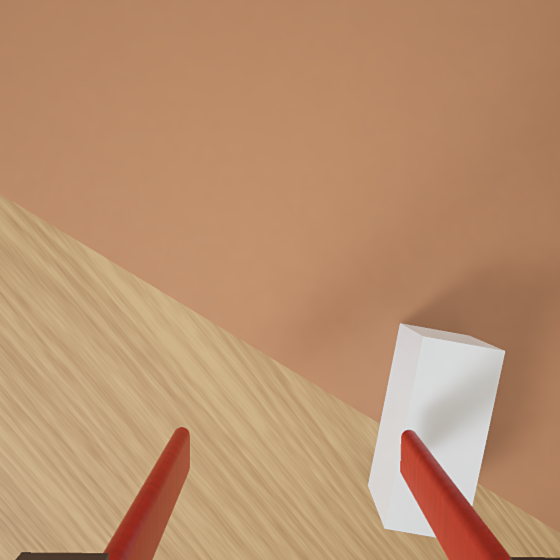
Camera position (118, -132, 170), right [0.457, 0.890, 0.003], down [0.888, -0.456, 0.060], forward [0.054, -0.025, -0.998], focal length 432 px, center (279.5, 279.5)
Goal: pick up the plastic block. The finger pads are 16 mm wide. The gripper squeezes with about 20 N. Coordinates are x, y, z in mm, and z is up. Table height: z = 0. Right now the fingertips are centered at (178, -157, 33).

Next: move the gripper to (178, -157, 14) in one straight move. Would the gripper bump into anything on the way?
Yes.
